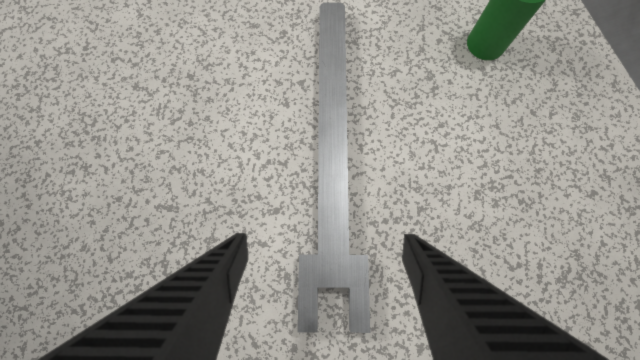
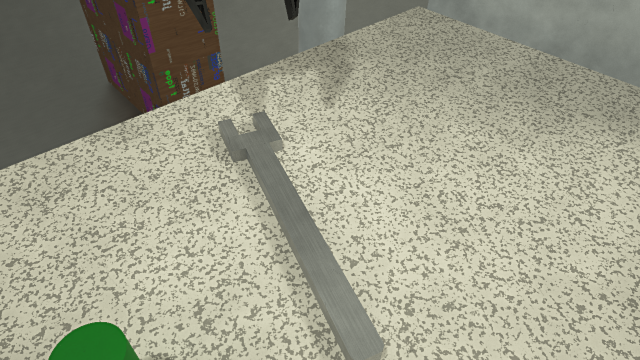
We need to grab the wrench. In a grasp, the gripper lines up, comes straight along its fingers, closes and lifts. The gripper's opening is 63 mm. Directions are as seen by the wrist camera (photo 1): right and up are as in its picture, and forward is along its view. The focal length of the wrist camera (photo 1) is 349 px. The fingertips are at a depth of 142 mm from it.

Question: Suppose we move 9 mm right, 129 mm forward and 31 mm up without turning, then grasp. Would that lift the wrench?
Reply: Yes
